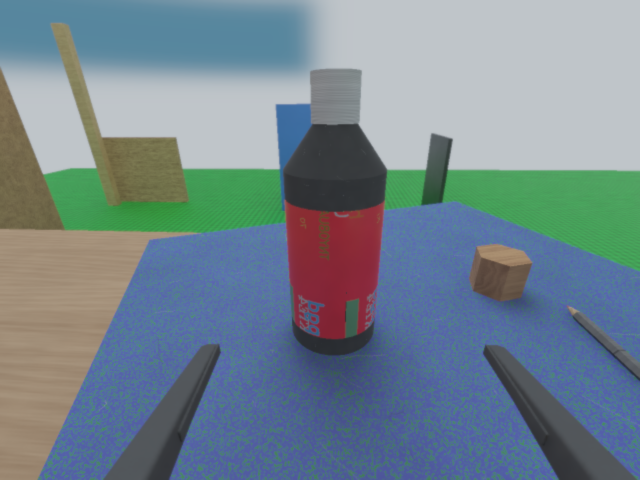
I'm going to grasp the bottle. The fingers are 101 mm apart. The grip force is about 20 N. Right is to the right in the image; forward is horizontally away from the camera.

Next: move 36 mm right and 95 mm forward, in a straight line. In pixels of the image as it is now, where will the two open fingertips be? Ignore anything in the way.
(315, 243) and (465, 242)

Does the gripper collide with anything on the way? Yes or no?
Yes

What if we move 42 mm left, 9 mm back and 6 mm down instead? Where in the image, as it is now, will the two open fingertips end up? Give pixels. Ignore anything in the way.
(99, 379) and (376, 380)

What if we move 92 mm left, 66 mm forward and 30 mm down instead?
(114, 306) and (273, 306)

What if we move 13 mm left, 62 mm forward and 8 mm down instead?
(232, 280) and (404, 280)

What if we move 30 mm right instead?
(299, 347) and (563, 348)

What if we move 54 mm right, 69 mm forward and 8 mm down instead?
(345, 273) and (513, 273)

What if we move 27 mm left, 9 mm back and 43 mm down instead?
(164, 441) and (406, 443)

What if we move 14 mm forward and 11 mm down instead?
(233, 343) and (461, 343)

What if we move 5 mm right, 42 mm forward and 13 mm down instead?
(258, 307) and (448, 308)
